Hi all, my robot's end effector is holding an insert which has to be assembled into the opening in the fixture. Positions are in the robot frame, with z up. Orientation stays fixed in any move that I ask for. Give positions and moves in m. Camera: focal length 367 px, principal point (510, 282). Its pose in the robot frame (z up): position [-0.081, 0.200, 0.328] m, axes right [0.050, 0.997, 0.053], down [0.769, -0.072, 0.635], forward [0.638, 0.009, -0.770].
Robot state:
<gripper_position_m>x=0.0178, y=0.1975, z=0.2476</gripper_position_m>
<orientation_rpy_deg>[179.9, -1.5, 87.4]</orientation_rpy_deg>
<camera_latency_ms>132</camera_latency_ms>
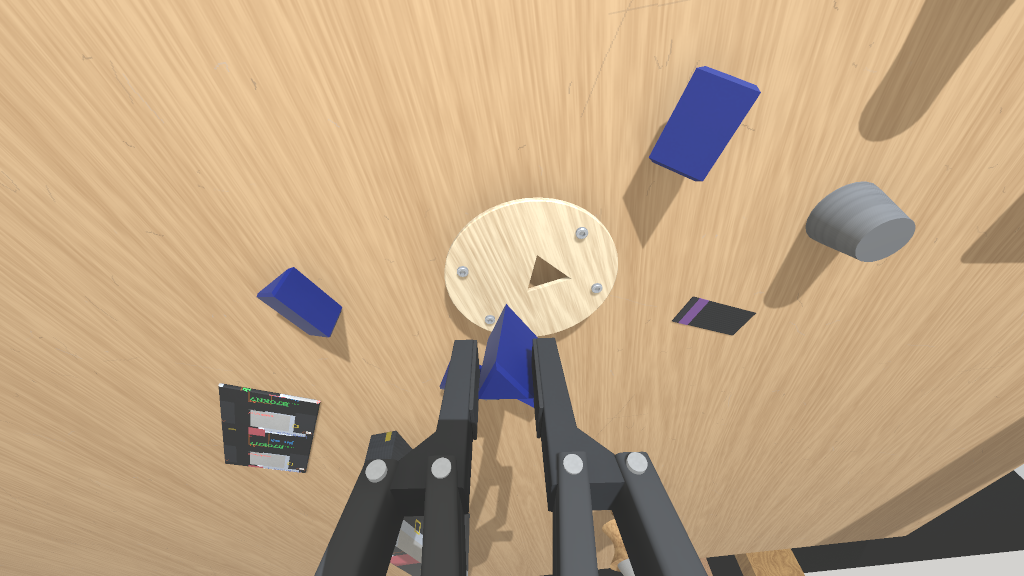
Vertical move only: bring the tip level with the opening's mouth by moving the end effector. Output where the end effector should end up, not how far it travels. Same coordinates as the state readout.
x=0.0178, y=0.1975, z=0.2227
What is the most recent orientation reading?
[179.9, -1.5, 87.4]
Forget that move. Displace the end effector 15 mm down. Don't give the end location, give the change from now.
x=0.0000, y=0.0000, z=-0.0150
